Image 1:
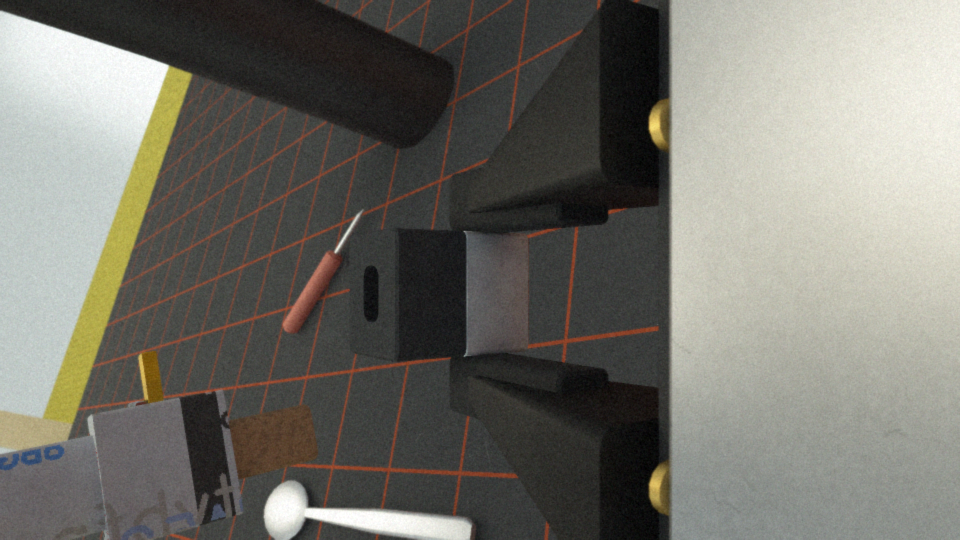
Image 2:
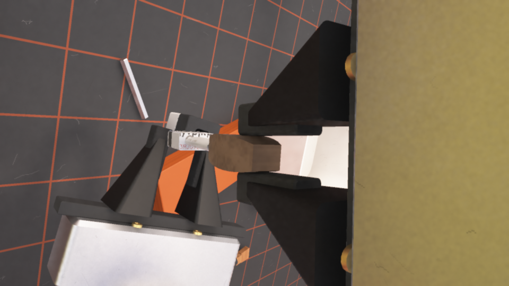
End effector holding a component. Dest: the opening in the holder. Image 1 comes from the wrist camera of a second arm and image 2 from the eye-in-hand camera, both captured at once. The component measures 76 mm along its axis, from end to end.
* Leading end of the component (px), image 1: x=309, y=431
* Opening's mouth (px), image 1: x=370, y=293
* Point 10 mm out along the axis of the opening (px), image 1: x=306, y=295
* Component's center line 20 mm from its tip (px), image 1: x=147, y=470
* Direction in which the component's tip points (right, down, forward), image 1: [0.82, -0.10, 0.56]
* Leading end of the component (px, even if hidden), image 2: x=176, y=137
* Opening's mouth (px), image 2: x=201, y=134
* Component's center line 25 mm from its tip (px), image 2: x=197, y=141
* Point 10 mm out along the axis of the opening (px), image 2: x=211, y=136
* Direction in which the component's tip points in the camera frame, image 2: [-0.50, -0.09, 0.86]
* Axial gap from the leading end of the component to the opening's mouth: 11.5 mm
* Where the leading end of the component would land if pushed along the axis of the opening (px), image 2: x=166, y=134
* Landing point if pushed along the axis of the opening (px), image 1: x=386, y=421
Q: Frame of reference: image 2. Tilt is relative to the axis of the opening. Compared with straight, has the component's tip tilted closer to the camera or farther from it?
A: Farther from the camera.
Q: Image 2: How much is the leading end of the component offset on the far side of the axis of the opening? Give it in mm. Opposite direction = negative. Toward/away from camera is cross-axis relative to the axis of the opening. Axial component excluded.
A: -18.2
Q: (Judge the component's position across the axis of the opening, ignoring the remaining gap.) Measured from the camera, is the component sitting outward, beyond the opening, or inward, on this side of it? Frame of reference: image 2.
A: Inward
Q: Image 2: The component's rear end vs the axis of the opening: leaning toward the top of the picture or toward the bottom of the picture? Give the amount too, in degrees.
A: 1.0° up
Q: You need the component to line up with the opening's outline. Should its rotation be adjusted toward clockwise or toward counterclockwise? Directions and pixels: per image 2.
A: It should be adjusted toward clockwise.
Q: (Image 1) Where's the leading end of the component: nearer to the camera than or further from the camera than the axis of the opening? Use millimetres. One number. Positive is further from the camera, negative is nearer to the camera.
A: -2.4
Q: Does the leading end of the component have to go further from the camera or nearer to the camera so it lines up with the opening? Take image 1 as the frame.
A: Further
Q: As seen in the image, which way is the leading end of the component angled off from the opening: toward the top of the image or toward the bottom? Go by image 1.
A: top
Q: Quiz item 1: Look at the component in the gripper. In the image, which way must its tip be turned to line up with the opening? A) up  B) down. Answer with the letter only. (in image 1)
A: B
